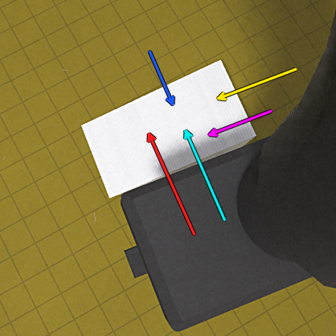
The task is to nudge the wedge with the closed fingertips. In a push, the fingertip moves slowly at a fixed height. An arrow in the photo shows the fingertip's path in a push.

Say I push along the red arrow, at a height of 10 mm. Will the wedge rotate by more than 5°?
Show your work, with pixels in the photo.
The push goes from (194, 234) to (149, 134).
In the photo, it goes mostly up.
The center of mass is at (181, 126).
The push's line passes left of the center of mass.
Pushing up, left of the center of mass, turns it clockwise.
Answer: Yes
